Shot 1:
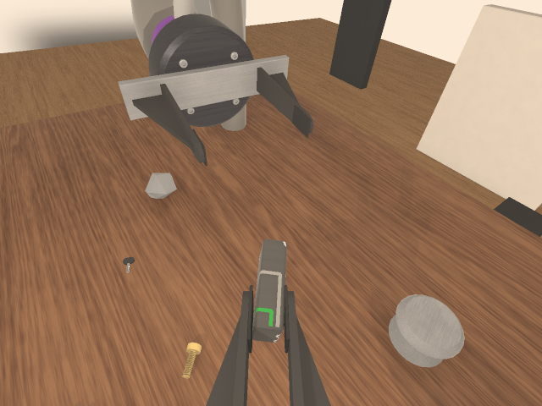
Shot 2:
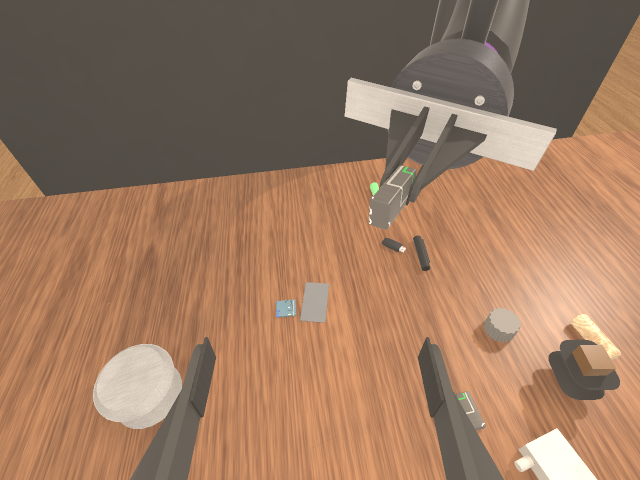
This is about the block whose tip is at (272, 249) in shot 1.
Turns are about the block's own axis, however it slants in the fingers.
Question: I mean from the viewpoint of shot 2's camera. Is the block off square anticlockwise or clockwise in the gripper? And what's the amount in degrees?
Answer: 8° anticlockwise

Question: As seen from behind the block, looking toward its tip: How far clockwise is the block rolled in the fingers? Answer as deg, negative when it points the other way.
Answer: 8

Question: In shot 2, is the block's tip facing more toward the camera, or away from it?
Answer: Toward
